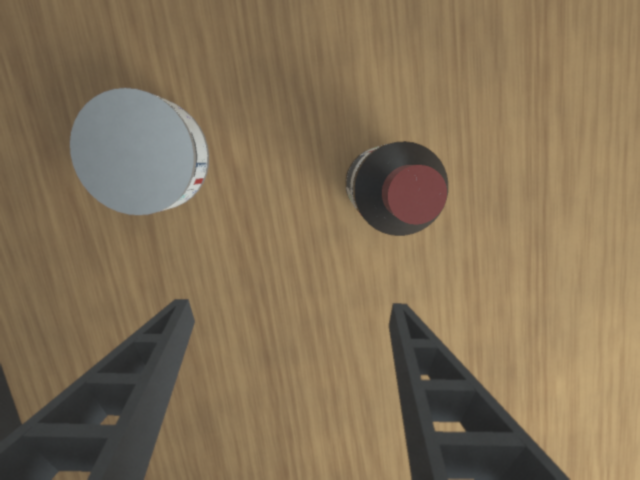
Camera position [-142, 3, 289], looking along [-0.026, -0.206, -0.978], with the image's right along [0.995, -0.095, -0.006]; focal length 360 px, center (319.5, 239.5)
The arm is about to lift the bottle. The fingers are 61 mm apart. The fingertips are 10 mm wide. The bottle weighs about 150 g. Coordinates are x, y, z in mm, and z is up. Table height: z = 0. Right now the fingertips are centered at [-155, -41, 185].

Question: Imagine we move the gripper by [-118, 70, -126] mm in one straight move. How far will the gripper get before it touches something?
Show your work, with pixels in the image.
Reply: Path of the gripper's tip: [291, 312] to [106, 141]
Height above the table: 185 mm to 59 mm
Nothing is in the way.
Answer: All the way

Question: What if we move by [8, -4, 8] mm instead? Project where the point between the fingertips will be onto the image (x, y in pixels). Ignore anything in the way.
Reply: [317, 336]

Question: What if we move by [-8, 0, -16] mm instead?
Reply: [271, 296]

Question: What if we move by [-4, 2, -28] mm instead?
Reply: [285, 278]

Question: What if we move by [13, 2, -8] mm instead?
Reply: [333, 293]
